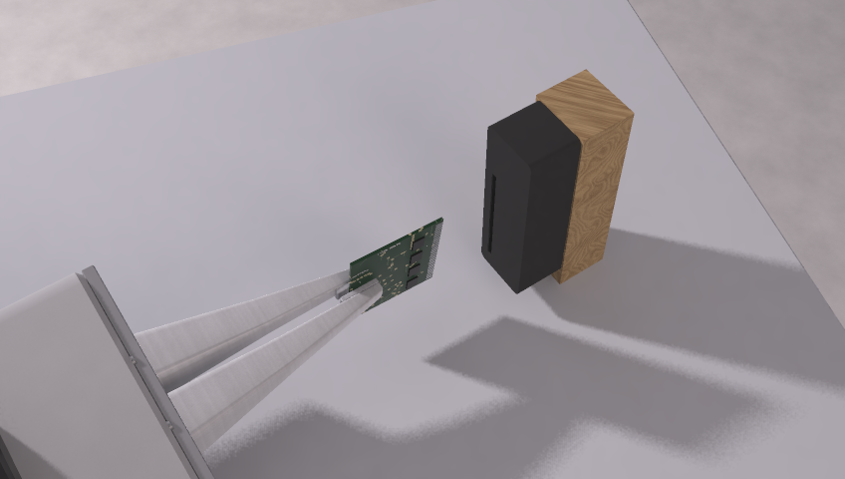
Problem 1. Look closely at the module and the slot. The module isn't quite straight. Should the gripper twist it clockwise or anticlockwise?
anticlockwise

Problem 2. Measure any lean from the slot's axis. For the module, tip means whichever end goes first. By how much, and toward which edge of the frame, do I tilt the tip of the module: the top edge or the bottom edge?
2° toward the top edge

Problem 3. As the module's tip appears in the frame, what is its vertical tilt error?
Tip tilted down
